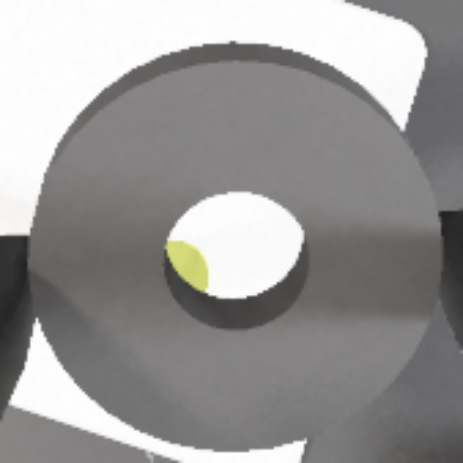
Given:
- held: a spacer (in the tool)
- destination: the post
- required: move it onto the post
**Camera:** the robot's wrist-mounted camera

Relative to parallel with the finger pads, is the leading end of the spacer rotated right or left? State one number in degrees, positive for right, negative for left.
0
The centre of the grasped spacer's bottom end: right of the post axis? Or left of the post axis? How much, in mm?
8 mm right
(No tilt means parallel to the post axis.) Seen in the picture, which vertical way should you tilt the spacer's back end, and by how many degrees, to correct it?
Up, 21°
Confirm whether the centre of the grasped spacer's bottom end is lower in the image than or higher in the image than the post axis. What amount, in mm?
6 mm higher
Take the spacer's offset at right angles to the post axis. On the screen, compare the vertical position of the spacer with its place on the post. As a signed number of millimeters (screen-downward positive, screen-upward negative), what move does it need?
+6 mm
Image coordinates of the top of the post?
(172, 277)
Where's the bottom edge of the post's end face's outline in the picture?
(171, 314)
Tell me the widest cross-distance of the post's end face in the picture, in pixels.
74
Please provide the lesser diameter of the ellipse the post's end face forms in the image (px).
72
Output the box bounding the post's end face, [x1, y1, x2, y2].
[135, 240, 208, 314]
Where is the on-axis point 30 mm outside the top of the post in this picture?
(166, 283)
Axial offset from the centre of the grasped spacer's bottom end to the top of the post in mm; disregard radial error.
Hard to tell from nearly end-on: about 37 to 60 mm. A look from the side would help.
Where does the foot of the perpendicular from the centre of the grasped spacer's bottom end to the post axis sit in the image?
(162, 287)
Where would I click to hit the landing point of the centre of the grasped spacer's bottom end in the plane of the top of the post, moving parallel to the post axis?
(228, 235)
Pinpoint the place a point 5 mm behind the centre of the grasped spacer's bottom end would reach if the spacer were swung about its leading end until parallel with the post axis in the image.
(234, 232)
